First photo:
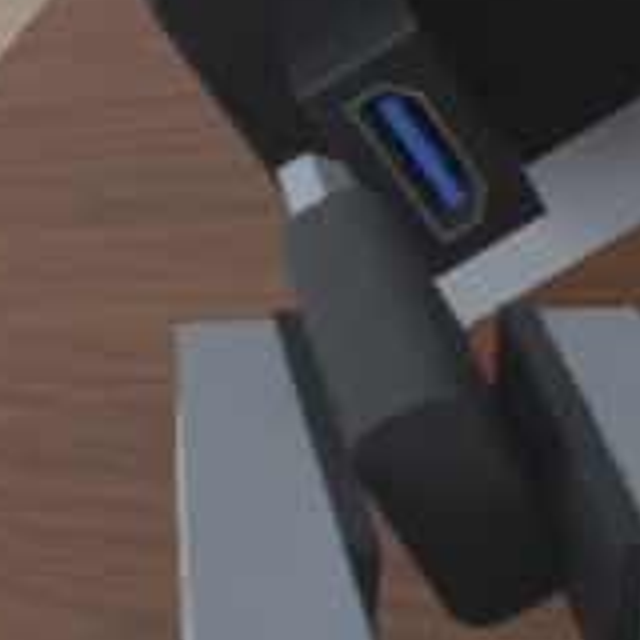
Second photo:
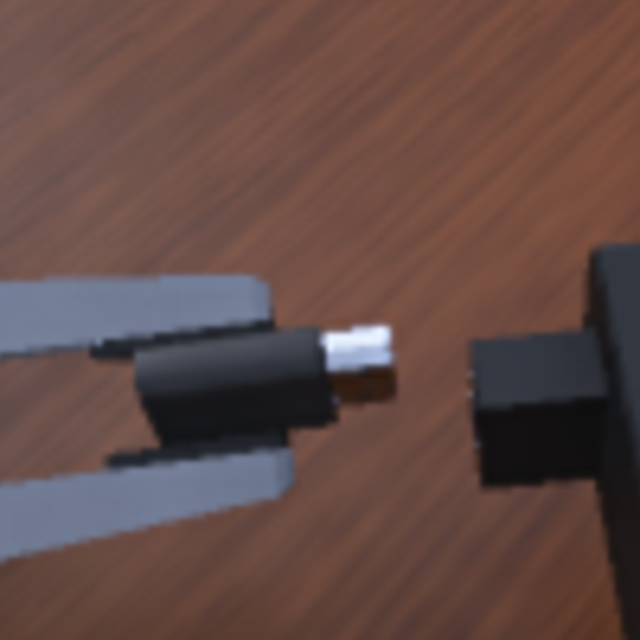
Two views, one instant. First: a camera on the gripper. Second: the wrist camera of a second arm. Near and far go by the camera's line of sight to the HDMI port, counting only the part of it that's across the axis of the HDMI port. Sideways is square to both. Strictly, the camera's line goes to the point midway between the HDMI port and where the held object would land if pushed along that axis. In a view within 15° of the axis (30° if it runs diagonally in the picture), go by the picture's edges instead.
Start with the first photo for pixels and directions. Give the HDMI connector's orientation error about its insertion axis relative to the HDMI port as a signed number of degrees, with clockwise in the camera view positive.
4°
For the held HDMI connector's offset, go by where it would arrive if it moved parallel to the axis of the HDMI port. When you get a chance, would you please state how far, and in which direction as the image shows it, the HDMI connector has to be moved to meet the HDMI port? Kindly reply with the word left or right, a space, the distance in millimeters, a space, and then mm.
right 7.5 mm
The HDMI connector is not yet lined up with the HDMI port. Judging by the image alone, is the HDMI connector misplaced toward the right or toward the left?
Toward the left
